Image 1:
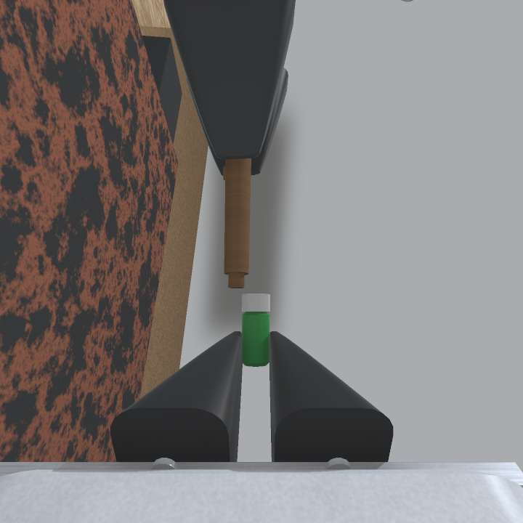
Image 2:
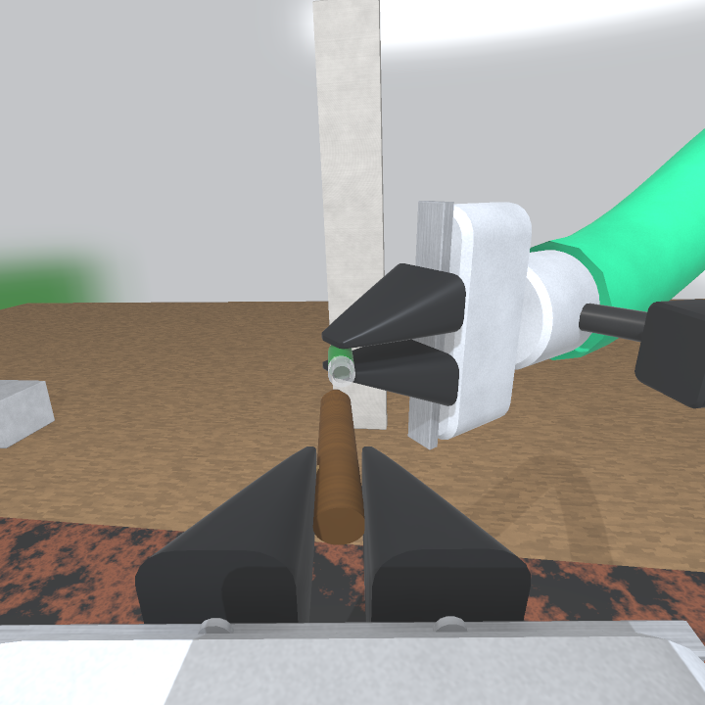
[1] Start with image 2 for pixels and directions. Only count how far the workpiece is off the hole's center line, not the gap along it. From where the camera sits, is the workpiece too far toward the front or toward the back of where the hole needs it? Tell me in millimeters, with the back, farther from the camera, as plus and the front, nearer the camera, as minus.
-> +7.0 mm
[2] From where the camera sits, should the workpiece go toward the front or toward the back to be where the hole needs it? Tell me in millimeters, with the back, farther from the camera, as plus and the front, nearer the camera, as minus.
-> -7.0 mm
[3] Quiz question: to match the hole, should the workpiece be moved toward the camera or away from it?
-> Toward it
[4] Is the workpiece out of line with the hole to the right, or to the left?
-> left
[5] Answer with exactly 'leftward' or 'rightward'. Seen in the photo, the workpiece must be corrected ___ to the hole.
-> rightward
